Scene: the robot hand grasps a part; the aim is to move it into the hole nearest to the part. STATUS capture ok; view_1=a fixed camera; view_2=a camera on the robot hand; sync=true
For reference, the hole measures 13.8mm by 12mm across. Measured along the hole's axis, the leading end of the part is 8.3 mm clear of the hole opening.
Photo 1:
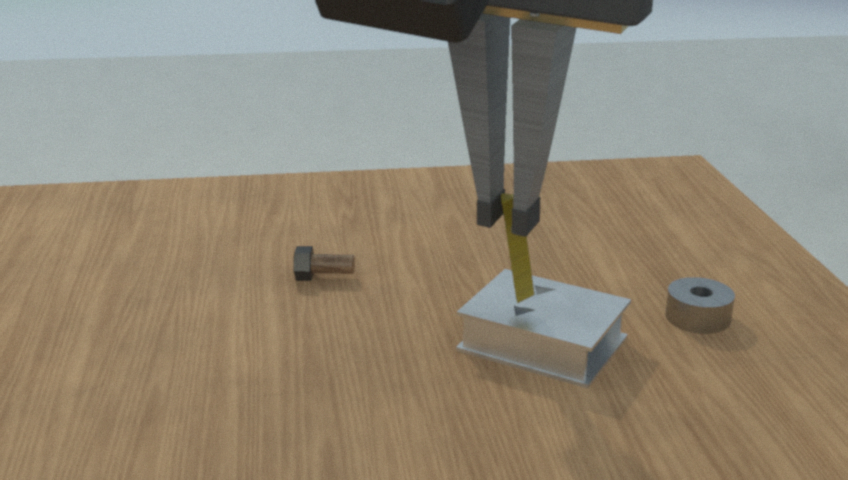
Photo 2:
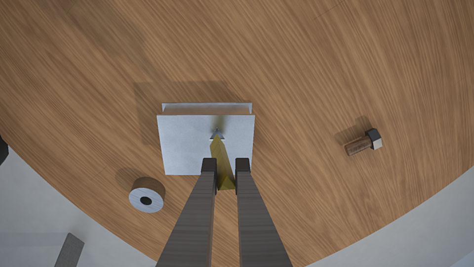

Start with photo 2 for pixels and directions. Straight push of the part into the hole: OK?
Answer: Not yet. Tilt the part's rear end 6° left and 9° away from the camera, pivoting on its tip. Then slide it straight in.
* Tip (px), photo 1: [522, 297]
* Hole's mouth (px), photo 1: [521, 310]
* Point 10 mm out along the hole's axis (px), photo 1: [522, 295]
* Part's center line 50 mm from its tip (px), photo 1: [511, 223]
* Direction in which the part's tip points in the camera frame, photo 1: [0.17, 0.87, 0.47]
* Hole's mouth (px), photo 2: [217, 136]
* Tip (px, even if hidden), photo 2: [216, 141]
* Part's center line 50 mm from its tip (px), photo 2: [224, 171]
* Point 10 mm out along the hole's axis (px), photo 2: [217, 142]
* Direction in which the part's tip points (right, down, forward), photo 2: [-0.17, -0.39, 0.90]
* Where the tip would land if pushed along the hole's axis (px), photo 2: [216, 136]
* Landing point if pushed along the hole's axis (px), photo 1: [521, 310]
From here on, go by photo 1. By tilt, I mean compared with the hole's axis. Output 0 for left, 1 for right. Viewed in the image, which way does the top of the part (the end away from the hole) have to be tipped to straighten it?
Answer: 1
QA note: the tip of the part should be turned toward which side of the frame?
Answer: Left
